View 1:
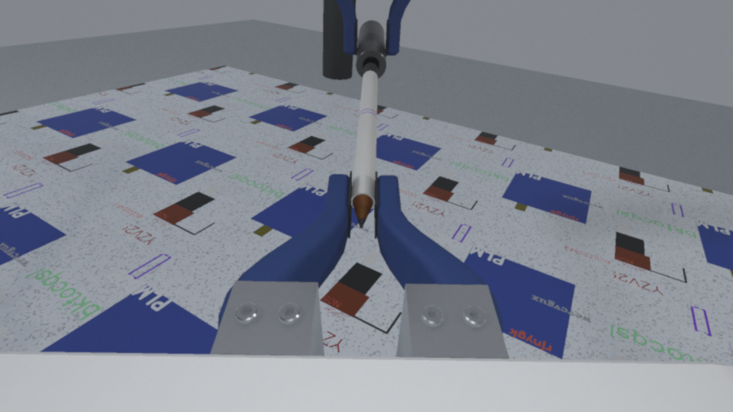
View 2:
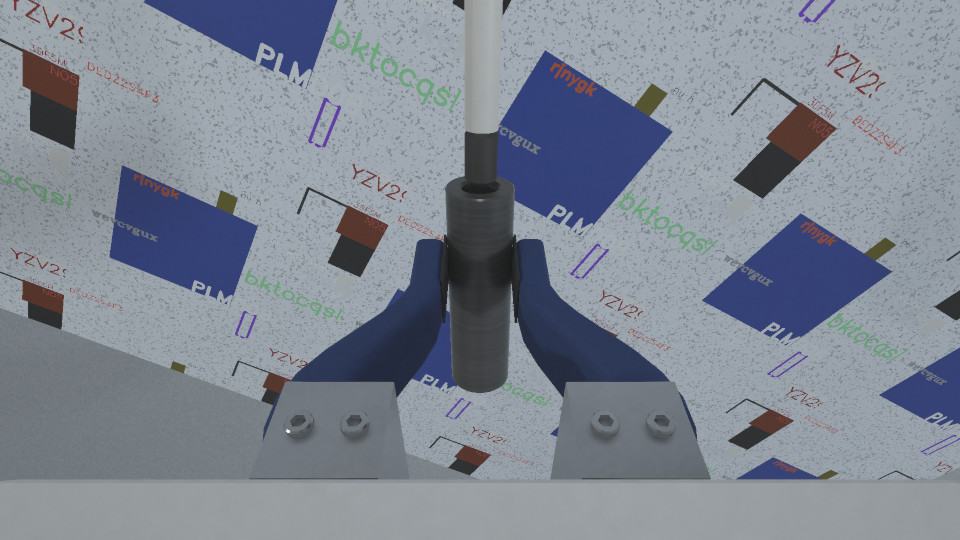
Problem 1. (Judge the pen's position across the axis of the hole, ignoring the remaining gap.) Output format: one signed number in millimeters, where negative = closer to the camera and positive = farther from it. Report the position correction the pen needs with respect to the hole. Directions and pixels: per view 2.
-1.7
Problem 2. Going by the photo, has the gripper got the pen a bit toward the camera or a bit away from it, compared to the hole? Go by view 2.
A bit away from the camera, 1.7 mm.
